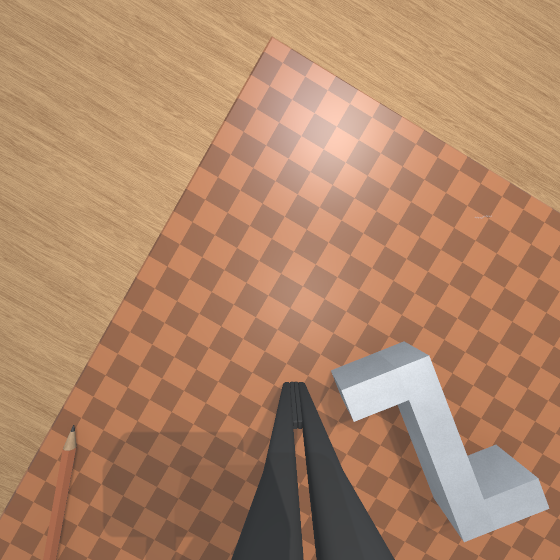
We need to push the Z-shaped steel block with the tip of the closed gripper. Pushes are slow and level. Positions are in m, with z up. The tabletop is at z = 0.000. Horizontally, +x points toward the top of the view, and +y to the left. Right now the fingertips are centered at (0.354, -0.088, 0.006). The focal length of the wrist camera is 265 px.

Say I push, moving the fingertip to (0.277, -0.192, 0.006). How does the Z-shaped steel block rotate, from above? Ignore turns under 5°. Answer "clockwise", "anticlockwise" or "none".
anticlockwise
